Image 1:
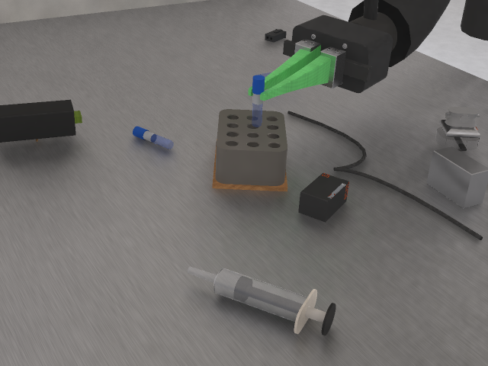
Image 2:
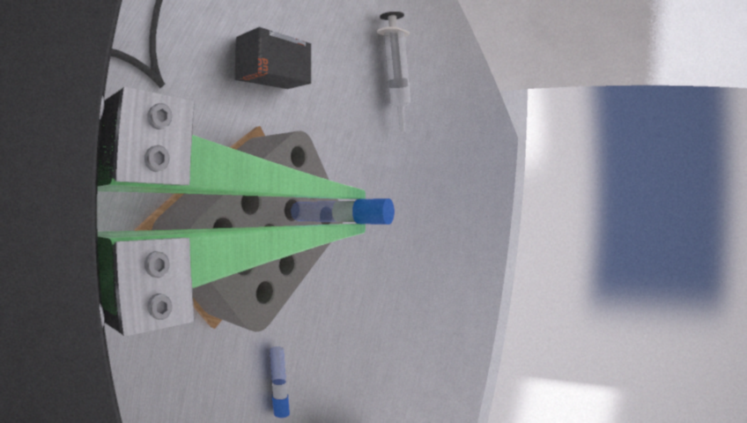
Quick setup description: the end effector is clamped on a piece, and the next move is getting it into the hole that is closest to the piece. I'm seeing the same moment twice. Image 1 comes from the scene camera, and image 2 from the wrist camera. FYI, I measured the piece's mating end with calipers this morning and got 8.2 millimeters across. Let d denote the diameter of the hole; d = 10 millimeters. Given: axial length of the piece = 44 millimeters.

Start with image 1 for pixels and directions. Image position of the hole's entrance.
(253,134)

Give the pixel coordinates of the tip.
(256,125)

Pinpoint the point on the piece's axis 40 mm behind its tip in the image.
(258,82)

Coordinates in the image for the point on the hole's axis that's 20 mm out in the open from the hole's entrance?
(254,113)

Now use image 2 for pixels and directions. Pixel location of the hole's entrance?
(293,210)

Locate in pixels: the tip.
(296,211)

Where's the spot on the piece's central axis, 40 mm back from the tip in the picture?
(379,211)

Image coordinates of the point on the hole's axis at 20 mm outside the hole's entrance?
(327,211)

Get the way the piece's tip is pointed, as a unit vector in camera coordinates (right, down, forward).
[-0.88, 0.00, 0.48]

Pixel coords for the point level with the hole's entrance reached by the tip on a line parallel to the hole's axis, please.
(285,211)

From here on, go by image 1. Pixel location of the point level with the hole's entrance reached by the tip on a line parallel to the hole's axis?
(256,132)

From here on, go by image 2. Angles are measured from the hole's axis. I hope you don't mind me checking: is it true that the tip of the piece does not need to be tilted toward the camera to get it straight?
Yes

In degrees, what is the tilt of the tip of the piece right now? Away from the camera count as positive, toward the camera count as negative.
-4°

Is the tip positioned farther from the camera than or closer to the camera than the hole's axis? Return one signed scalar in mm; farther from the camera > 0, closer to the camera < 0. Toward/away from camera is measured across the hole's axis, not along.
-5.1

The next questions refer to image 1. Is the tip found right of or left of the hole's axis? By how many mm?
Right, 2.7 mm
